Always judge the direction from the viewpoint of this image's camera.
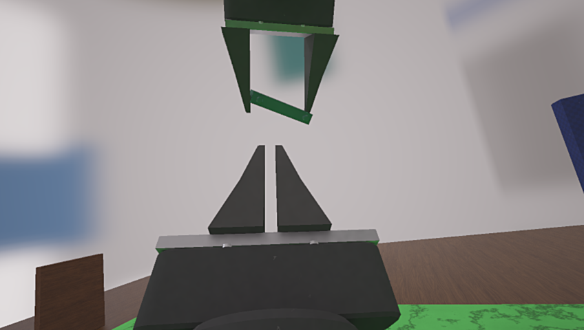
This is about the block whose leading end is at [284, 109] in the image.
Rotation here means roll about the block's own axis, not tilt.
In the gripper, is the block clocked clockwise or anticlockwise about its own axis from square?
clockwise

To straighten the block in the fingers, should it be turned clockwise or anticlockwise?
anticlockwise
